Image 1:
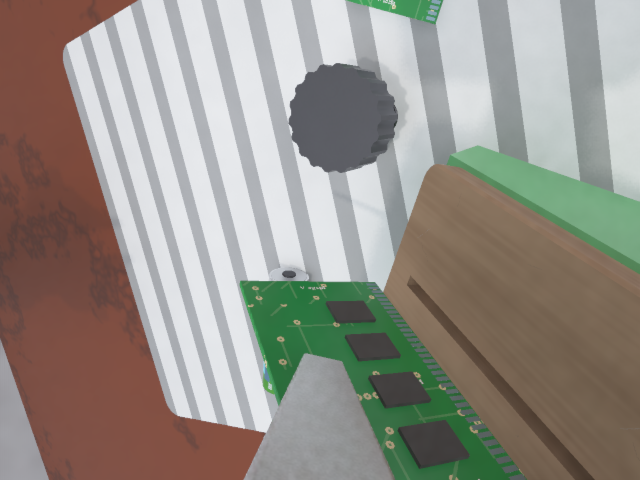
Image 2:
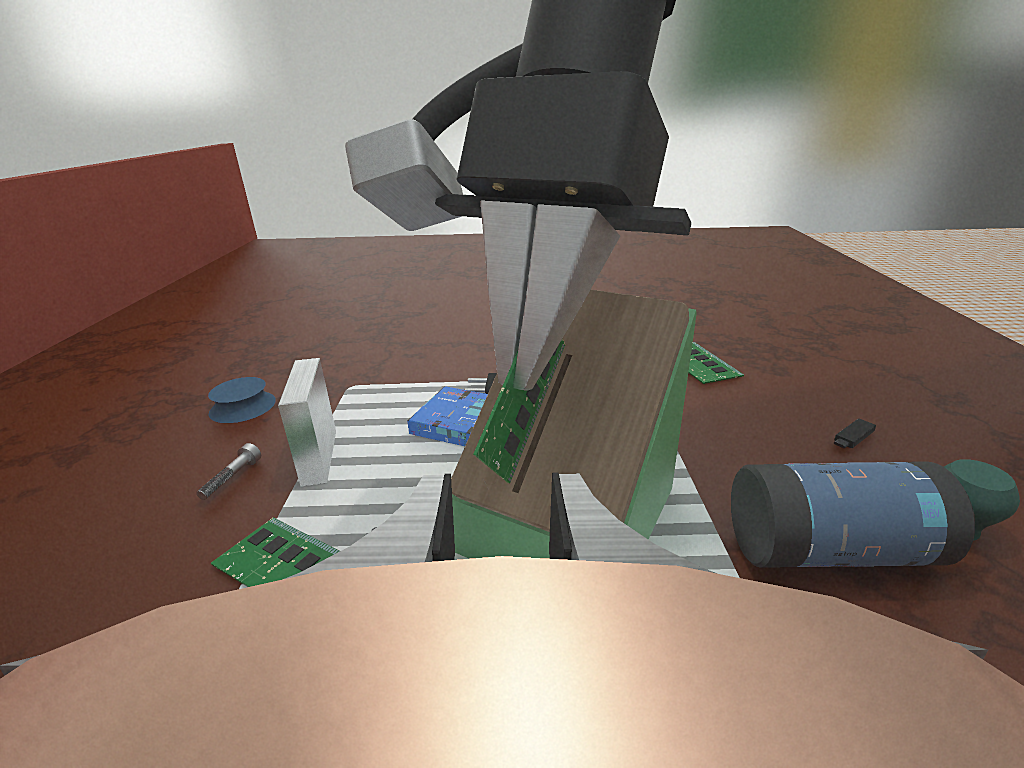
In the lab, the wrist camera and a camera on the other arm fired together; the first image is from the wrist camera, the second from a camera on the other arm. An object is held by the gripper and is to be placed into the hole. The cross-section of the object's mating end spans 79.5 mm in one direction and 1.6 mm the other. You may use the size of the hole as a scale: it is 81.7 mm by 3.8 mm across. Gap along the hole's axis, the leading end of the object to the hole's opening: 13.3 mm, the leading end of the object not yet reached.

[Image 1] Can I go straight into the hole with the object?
Yes. It's lined up and straight, so push it straight in.
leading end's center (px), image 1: [444, 375]
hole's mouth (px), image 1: [486, 368]
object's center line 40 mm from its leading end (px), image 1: [290, 391]
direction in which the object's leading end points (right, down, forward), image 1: [0.90, 0.05, 0.43]
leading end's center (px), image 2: [537, 410]
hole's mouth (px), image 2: [543, 420]
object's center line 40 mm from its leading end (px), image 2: [512, 375]
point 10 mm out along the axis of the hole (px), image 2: [538, 413]
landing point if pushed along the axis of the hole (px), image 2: [544, 420]
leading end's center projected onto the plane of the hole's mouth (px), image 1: [485, 370]
